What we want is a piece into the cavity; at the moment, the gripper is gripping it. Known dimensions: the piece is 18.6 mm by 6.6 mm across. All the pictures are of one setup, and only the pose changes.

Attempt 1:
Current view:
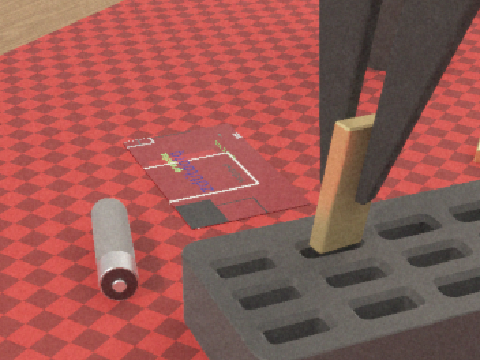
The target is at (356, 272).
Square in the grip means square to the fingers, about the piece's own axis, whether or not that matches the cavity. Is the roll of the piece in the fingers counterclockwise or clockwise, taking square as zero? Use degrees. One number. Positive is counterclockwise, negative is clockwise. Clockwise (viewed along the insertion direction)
-16
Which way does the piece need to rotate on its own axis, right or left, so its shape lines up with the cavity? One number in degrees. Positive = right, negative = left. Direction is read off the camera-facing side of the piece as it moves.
-13
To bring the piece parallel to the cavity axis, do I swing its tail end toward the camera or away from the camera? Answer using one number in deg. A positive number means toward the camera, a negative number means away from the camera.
+2
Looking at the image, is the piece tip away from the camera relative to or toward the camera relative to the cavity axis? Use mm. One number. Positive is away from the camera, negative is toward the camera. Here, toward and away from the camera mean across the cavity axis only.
+13.8
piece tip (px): (334, 244)

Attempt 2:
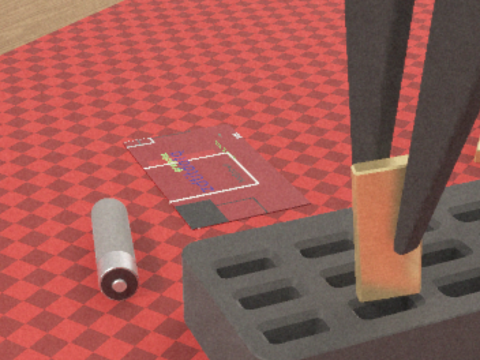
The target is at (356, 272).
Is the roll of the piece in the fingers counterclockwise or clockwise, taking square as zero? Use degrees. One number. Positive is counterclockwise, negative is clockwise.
-31
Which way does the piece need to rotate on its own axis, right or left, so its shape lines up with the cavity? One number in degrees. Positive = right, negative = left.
+19
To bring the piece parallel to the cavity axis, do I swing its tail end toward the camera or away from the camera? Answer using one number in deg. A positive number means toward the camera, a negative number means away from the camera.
0
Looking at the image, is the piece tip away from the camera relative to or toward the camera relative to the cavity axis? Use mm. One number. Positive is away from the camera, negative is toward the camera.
-12.5
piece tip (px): (388, 293)

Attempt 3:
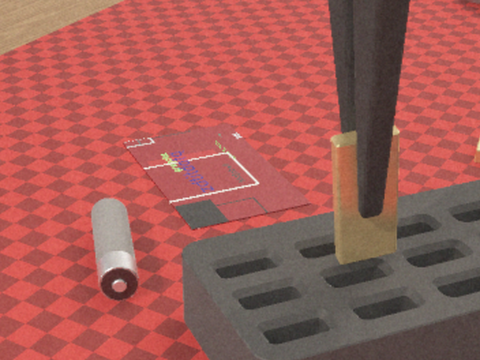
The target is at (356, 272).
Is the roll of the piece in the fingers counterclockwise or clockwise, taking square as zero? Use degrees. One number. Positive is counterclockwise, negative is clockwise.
0
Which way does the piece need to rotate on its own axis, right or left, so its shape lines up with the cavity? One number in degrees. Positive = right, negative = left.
+13
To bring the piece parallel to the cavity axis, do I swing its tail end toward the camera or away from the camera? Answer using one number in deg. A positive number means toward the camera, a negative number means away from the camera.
-6
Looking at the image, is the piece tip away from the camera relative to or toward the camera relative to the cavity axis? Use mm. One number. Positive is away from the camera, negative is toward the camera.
+6.4
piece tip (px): (365, 254)

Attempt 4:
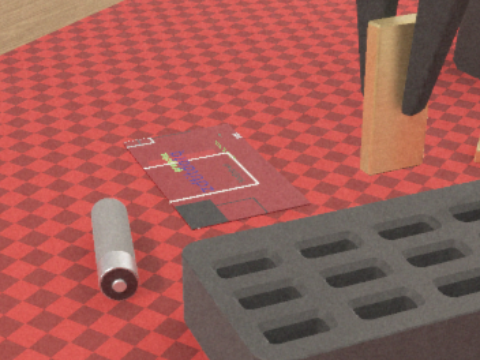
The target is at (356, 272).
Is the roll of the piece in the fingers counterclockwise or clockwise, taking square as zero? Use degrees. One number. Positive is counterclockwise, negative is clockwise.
-22
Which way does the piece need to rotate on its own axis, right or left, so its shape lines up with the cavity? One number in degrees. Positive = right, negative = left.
+2
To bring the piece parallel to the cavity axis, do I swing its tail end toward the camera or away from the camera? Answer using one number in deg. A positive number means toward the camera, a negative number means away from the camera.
+4
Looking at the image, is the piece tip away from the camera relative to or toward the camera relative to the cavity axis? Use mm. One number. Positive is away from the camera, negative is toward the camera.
+13.9
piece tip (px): (391, 167)

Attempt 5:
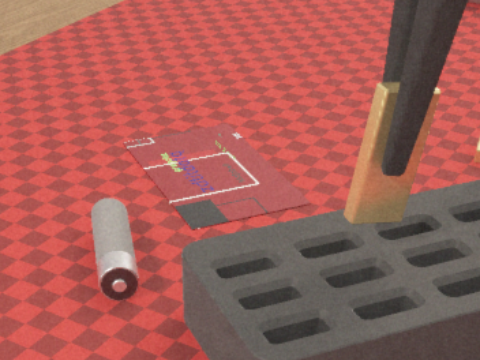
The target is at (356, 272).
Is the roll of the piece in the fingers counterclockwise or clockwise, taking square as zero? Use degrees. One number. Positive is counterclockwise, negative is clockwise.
+16
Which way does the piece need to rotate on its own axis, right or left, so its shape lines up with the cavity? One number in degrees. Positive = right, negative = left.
+4
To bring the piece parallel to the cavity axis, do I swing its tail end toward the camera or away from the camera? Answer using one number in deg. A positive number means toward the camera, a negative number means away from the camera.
+4
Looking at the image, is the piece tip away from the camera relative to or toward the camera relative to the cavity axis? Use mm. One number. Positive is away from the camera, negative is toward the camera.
+13.0
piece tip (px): (372, 219)

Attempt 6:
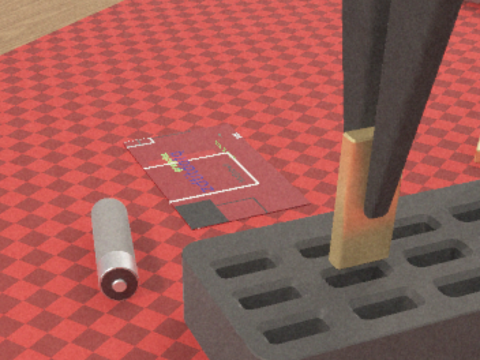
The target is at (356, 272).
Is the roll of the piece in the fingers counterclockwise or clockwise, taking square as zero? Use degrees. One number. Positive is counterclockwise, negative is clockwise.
0
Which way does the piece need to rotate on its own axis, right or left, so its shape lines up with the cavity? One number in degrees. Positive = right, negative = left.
0
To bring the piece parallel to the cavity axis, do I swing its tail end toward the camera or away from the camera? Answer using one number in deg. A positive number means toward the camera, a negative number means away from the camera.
0
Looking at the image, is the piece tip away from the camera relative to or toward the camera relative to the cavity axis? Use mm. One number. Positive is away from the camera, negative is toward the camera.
0.0
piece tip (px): (358, 259)

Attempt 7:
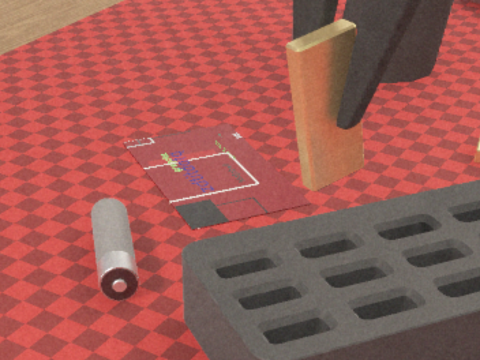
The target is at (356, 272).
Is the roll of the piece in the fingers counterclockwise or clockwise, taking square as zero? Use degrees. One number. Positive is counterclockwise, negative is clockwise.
-20
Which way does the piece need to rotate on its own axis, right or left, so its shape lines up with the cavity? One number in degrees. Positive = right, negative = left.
-7
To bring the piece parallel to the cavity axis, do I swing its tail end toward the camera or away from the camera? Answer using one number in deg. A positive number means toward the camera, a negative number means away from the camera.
-5
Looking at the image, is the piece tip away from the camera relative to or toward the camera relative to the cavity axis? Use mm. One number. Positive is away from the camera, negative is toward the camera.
+2.5
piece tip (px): (333, 176)

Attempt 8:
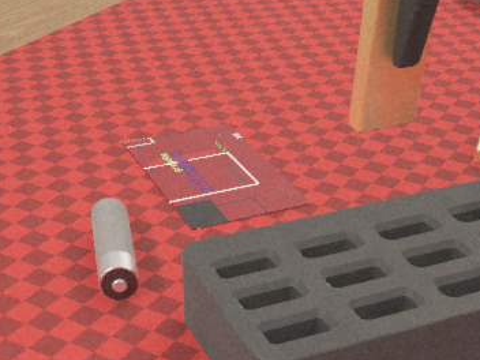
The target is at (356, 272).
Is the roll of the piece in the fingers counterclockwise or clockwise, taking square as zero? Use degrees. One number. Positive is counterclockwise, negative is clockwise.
0
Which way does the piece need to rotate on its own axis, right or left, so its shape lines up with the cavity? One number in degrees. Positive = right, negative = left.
-1
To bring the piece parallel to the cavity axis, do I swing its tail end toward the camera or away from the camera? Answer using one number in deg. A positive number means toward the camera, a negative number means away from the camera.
-2
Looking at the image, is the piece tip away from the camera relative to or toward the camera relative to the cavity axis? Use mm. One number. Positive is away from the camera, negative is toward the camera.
+4.8
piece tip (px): (381, 123)
